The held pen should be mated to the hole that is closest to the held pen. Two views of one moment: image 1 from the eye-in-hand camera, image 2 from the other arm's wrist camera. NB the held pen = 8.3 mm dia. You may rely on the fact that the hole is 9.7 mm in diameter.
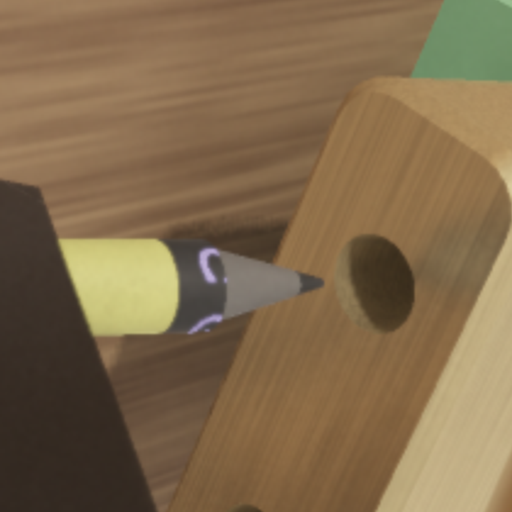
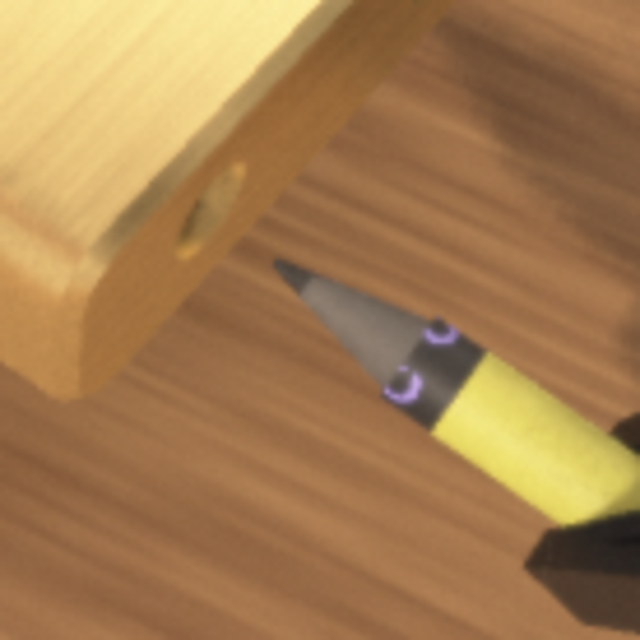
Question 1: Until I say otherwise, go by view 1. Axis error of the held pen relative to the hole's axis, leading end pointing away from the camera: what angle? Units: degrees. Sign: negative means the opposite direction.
-12
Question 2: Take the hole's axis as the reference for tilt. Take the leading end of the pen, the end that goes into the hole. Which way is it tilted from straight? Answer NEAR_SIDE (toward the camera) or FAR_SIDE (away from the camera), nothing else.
NEAR_SIDE
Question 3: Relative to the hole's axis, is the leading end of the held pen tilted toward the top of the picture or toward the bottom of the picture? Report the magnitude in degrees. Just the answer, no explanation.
down, 4 degrees
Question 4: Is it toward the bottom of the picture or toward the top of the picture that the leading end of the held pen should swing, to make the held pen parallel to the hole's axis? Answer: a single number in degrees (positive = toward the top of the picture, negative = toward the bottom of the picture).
4
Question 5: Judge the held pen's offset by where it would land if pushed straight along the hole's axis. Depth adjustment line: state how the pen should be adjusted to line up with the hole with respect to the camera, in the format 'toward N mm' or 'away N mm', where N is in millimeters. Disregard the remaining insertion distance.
toward 0.7 mm
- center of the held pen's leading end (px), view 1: (321, 282)
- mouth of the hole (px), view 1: (373, 283)
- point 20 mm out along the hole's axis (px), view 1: (233, 298)
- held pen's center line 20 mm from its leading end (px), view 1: (142, 285)
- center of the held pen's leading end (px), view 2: (274, 261)
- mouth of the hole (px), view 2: (209, 211)
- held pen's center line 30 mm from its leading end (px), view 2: (571, 471)
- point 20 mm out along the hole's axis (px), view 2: (402, 343)
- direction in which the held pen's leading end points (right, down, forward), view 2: [-0.81, -0.57, 0.14]
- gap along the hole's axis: 6.9 mm
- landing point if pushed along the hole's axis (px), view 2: (209, 217)
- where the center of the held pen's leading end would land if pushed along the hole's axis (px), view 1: (367, 278)
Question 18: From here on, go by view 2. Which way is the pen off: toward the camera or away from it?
Away from the camera, 0.8 mm.
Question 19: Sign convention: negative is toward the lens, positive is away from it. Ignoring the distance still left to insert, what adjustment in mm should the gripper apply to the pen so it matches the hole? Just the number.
-0.8
